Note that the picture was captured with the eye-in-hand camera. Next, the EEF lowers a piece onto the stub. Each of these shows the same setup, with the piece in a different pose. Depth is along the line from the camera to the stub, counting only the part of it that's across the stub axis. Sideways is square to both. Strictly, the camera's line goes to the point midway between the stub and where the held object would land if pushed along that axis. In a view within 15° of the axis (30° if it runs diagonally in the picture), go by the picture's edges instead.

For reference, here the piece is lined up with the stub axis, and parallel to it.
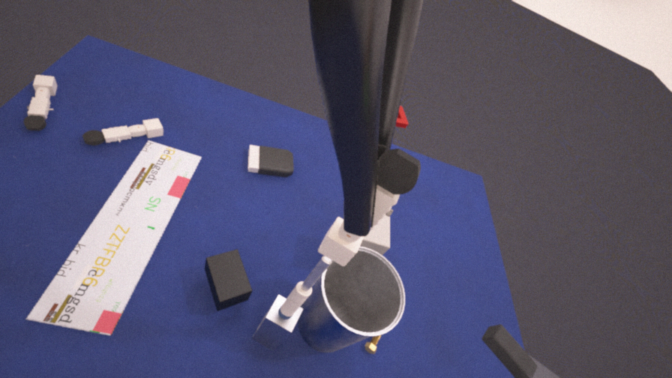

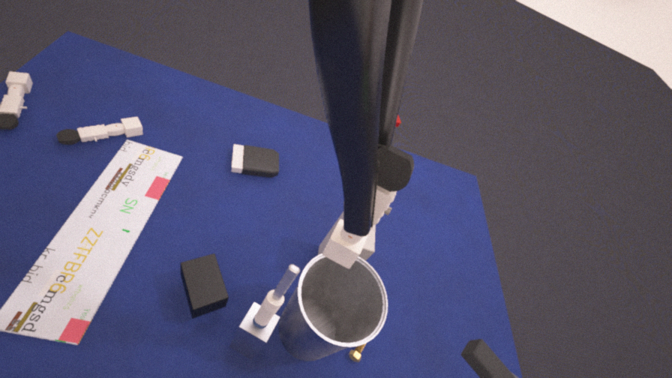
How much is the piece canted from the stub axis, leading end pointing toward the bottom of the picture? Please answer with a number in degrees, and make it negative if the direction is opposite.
2
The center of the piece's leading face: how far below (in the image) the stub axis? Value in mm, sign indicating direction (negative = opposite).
-8
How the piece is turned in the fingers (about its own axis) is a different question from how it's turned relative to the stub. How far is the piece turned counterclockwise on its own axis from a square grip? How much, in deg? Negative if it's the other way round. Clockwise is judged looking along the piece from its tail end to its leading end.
0
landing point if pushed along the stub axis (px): [334, 259]
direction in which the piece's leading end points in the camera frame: [-0.28, 0.61, 0.74]

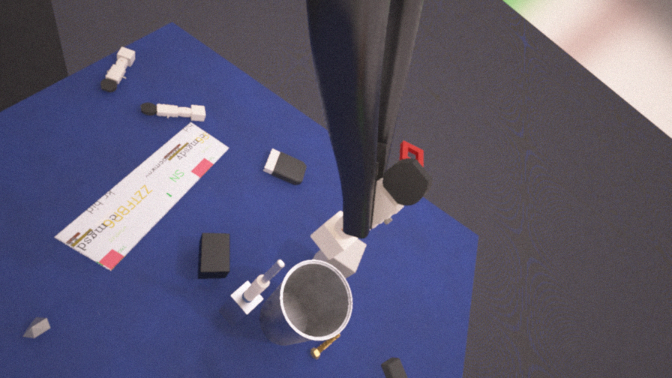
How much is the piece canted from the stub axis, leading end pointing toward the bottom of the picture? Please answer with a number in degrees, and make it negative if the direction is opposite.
-2
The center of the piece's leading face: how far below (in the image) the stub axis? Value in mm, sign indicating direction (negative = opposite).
9
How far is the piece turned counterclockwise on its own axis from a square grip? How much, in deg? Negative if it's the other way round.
-18
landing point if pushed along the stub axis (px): [285, 277]
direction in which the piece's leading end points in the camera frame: [-0.47, 0.45, 0.76]
